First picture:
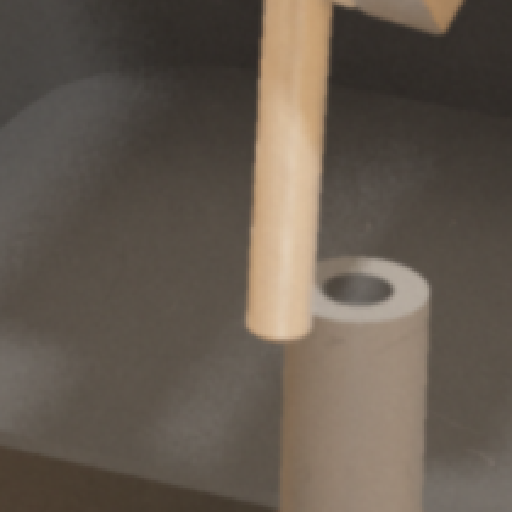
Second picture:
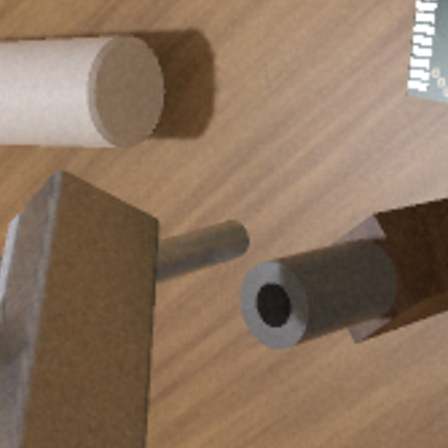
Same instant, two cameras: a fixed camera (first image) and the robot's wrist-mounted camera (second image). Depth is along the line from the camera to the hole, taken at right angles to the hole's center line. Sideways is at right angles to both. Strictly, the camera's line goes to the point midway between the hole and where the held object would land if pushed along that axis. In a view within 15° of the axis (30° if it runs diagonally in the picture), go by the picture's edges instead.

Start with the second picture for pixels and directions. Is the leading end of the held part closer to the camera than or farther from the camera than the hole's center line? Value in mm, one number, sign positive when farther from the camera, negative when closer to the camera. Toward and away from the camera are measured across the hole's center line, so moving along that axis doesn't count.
+3

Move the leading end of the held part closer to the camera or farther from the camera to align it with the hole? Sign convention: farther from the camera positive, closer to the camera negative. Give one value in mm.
-3

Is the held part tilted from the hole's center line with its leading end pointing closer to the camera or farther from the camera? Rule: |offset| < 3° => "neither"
neither

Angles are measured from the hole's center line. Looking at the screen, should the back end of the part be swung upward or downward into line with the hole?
upward

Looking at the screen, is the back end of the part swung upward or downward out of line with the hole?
downward
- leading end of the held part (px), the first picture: (278, 331)
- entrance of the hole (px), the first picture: (357, 289)
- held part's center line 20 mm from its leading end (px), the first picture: (293, 84)
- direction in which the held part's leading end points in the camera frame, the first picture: [-0.05, 0.94, 0.33]
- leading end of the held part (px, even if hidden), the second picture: (236, 238)
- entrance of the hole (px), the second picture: (273, 305)
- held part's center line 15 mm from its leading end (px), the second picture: (163, 260)
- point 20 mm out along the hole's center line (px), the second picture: (169, 334)
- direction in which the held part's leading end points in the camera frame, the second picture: [0.60, 0.04, 0.80]
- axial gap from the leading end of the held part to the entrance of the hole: 0 mm
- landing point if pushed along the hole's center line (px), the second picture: (237, 237)
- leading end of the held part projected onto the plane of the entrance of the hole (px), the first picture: (278, 334)

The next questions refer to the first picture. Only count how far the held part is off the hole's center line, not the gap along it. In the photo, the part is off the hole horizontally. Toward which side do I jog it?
The right side

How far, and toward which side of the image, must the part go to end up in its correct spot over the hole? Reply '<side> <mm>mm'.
right 6mm
